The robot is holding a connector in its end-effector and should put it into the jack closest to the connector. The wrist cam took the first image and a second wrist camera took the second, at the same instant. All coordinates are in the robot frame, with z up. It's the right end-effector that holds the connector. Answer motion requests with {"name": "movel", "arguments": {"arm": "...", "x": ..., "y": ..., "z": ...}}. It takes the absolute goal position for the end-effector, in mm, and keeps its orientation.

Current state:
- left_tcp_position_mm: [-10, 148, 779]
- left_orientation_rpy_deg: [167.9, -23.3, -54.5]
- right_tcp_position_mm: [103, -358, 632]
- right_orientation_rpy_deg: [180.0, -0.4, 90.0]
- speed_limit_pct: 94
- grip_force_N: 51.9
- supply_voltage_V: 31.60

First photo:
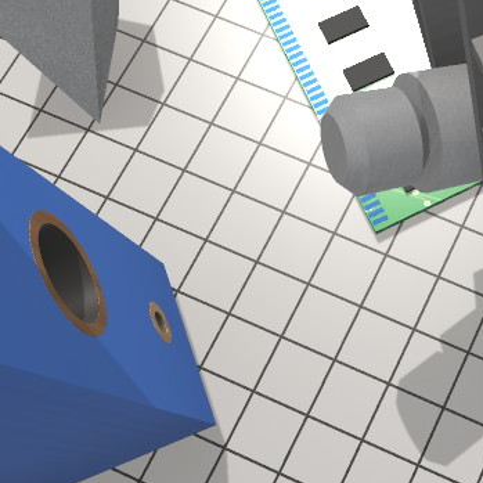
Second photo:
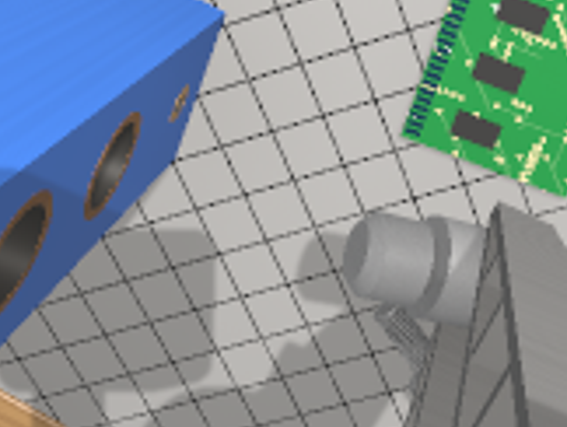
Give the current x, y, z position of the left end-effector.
[-10, 148, 779]

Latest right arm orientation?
[180.0, -0.4, 90.0]
